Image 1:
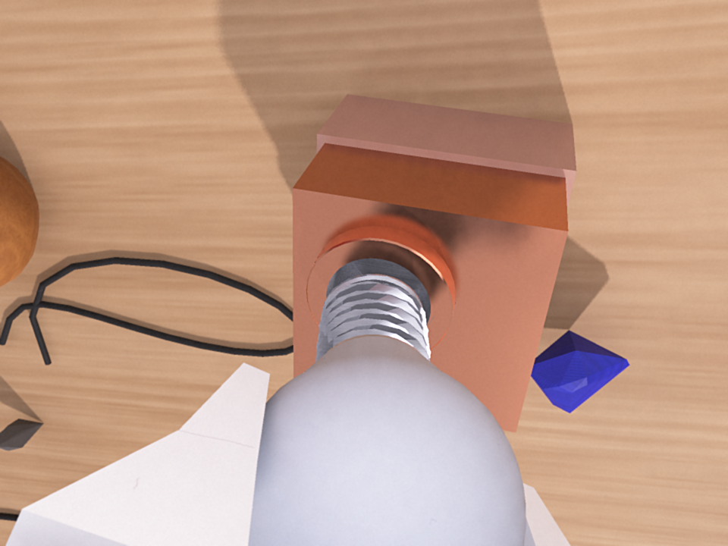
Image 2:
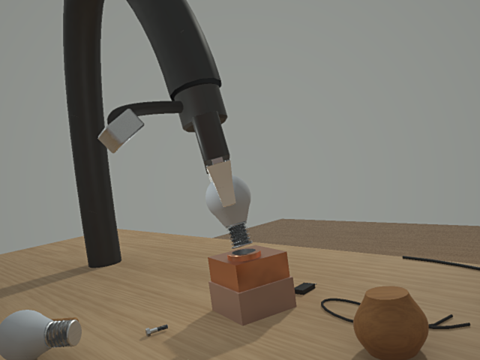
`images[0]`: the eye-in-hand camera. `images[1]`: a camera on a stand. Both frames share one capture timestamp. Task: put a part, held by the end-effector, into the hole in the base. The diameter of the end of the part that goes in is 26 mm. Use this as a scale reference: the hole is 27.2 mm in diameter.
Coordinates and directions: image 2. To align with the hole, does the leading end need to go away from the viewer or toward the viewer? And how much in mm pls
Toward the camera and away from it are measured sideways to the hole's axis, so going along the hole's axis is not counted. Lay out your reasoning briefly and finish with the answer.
Image 2: leading end at [242, 246], hole at [243, 251]
Image 1: leading end at [372, 315], hole at [377, 304]
Let g be the gap along the axis, d the offset away from image 2's camera, and s the offset to the right in image 2
s ≈ -0.9 mm
In image 2 it looks 6.1 mm out along the axis: 0.98 g + 0.21 d = 6.1
In image 1 it looks -0.1 mm across the axis (right is positive): 0.96 d - 0.29 s = -0.1
Solving: g = 6.3 mm, d = -0.4 mm
Final answer: 0.4 mm away

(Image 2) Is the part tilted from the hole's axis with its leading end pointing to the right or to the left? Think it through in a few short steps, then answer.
Leading end at [242, 246]
30 mm back along its center line: [234, 220]
If it were straight, that would be at [238, 219]
The difference has a component of 3.9 px to the left
At about 0.89 px/mm, that's 3.9 / 0.89 = 4.4 mm
Its tail end leans asin(4.4 / 30) = 8° that way, so its leading end points to the right
Final answer: right

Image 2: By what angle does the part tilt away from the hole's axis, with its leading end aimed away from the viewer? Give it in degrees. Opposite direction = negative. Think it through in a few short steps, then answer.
If it were straight, the part would be seen about 78° from end-on
It's seen about 88° from end-on
Its tail end leans 88 - 78 = 10° away from the viewer, so its leading end points toward the viewer
Final answer: -10
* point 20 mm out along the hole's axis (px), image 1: [359, 353]
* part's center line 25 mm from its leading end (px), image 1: [373, 382]
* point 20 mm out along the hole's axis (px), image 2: [241, 234]
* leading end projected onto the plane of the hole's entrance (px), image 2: [242, 251]
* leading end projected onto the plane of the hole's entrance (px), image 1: [378, 301]
